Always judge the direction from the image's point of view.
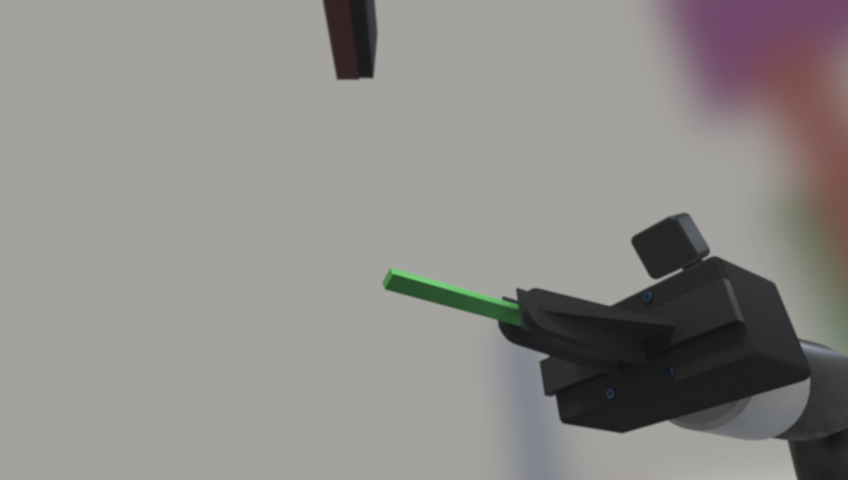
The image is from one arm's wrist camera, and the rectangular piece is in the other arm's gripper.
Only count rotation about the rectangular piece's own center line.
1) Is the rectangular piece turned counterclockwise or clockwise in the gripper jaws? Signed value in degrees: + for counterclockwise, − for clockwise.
+30
